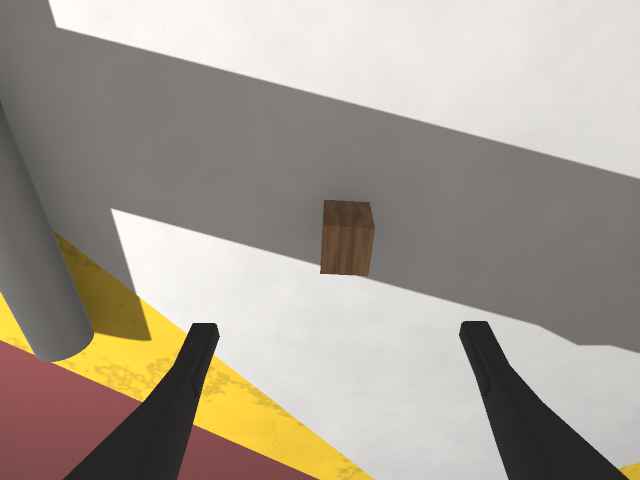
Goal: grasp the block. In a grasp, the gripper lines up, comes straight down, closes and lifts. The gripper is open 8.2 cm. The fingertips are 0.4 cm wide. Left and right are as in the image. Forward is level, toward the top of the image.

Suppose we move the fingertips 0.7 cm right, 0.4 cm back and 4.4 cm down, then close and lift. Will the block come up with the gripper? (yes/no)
no
